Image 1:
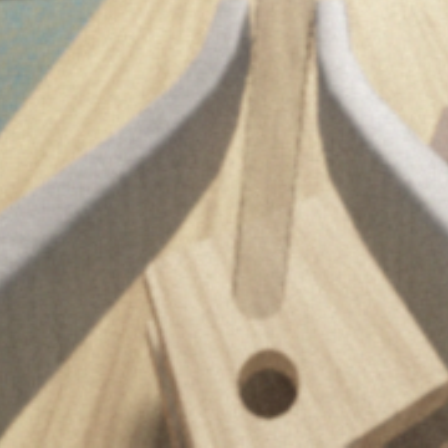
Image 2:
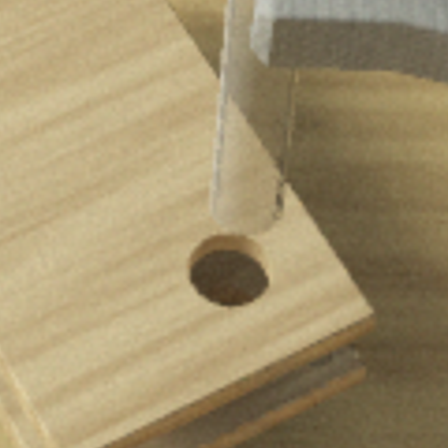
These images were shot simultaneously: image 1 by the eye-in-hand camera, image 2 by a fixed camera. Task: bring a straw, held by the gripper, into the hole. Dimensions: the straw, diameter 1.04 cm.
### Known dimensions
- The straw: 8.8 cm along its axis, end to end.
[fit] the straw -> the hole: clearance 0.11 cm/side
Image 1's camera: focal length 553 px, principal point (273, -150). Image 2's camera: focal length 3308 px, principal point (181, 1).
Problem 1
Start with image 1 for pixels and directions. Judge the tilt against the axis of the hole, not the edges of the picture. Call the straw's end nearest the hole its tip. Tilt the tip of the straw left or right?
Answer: Right

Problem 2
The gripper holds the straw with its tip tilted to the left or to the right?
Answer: The tip is tilted to the left.

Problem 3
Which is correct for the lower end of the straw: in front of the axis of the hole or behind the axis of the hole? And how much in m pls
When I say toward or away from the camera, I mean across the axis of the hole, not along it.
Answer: In front, 0.0009 m
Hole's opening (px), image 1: (268, 382)
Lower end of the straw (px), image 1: (258, 291)
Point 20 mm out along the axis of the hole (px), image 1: (268, 296)
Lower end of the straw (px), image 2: (246, 205)
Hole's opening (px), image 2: (229, 269)
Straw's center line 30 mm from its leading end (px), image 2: (259, 78)
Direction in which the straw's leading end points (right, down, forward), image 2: [-0.04, 0.62, 0.78]
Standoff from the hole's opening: 0.0223 m
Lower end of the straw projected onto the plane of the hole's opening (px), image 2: (237, 281)
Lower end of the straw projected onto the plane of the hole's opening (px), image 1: (258, 387)
